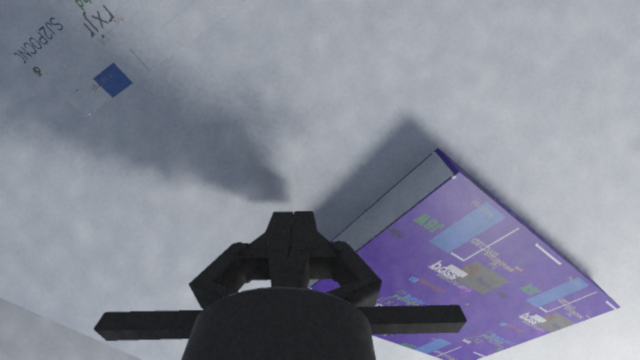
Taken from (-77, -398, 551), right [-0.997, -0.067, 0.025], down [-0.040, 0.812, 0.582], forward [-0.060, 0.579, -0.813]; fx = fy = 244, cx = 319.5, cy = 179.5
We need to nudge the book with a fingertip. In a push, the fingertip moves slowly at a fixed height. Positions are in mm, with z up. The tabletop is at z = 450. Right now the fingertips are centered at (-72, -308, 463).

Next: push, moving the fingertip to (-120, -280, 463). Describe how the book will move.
It slides along with almost no turn.
